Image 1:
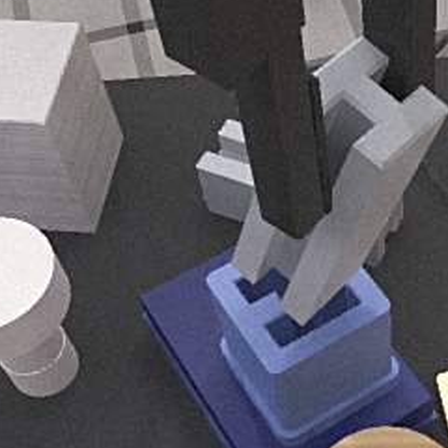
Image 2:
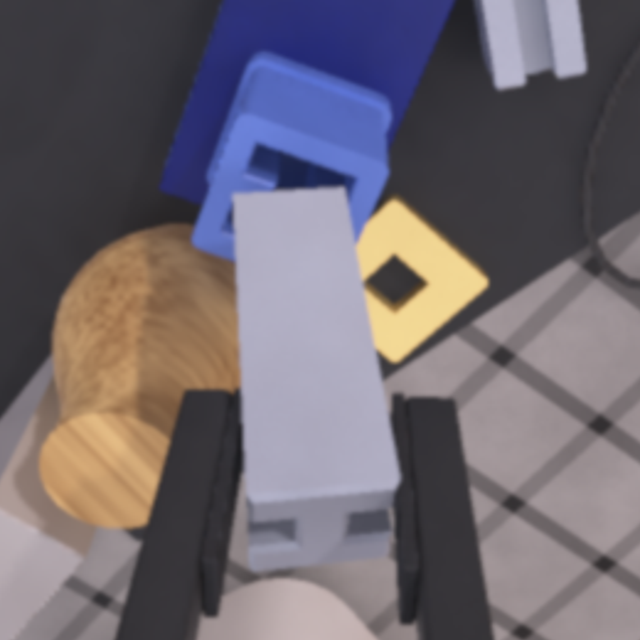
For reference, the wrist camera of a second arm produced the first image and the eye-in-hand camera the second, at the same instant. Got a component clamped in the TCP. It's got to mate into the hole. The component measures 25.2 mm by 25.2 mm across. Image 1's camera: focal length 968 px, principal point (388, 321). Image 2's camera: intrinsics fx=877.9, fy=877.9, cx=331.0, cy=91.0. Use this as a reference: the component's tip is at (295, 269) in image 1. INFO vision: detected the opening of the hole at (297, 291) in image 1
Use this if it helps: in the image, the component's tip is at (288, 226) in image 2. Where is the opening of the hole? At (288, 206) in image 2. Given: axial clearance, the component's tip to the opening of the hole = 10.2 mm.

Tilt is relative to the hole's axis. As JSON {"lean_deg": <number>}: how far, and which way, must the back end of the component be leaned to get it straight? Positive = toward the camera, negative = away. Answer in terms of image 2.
{"lean_deg": 15.9}
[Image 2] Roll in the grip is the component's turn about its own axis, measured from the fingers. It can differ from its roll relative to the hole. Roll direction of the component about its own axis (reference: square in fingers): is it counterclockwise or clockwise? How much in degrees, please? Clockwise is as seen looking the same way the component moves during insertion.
clockwise, 1.3°
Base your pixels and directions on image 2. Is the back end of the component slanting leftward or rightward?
It slants rightward.
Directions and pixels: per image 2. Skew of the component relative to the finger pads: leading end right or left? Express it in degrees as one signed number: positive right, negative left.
-8.6
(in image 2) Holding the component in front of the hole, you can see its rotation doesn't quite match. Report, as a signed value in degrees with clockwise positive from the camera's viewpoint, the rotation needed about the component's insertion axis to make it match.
+19.7 degrees
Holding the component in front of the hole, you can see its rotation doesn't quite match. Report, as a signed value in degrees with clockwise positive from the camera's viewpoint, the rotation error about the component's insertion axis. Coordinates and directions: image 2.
-19.7 degrees
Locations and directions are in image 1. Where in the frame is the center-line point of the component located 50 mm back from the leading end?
(345, 159)
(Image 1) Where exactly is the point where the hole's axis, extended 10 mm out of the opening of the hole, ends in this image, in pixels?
(293, 271)
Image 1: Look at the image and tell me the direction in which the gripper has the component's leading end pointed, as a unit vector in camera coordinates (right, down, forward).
[-0.31, 0.45, 0.84]
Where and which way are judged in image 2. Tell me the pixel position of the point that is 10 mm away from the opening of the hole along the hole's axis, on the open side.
(285, 226)
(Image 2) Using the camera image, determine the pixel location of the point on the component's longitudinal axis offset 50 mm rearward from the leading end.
(309, 416)
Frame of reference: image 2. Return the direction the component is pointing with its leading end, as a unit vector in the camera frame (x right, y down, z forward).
[-0.12, -0.60, 0.79]
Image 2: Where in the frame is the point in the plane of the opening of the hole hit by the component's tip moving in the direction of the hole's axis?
(291, 206)
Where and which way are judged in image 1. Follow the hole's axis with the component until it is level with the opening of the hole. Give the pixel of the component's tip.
(299, 290)
